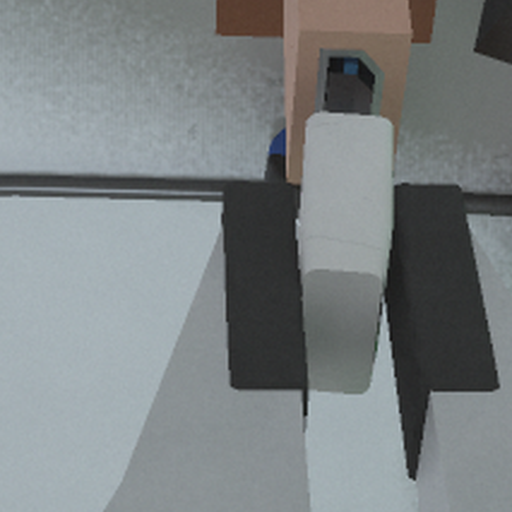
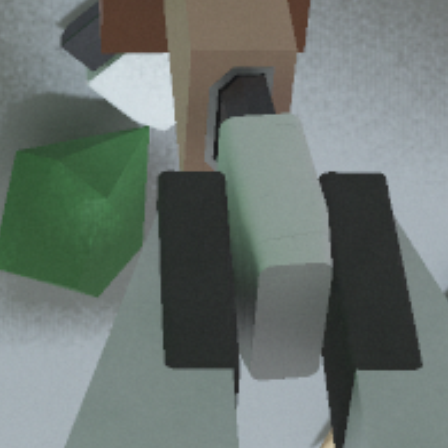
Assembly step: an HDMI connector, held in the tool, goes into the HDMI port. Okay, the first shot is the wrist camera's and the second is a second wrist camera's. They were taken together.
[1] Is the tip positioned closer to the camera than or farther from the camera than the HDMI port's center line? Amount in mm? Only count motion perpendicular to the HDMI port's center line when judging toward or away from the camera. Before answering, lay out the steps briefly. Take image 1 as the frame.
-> Image 1: tip at (346, 125), HDMI port at (347, 111)
Image 2: tip at (239, 125), HDMI port at (237, 124)
Let g be the gap along the axis, d the offset away from image 1's camera, and s the offset to the right in image 1
s ≈ -0.2 mm
In image 1 it looks 1.4 mm out along the axis: 0.65 g + 0.76 d = 1.4
In image 2 it looks 0.1 mm out along the axis: 0.66 g - 0.75 d - 0.03 s = 0.1
Solving: g = 1.1 mm, d = 0.9 mm
=> farther, 0.9 mm
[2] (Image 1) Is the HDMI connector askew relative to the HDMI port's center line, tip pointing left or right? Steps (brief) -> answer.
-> Tip at (346, 125)
20 mm back along its center line: (340, 266)
If it were straight, that would be at (355, 266)
The difference has a component of 14.9 px left
At about 10.82 px/mm, that's 14.9 / 10.82 = 1.4 mm
Its rear end leans asin(1.4 / 20) = 4° that way, so its tip points right
=> right
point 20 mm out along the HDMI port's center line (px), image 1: (356, 251)
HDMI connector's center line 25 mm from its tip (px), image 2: (283, 297)
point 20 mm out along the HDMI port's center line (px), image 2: (257, 257)
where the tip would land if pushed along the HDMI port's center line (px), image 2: (238, 118)
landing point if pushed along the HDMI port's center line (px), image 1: (345, 118)
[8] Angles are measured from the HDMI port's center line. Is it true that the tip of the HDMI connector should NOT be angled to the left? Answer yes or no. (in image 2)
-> yes
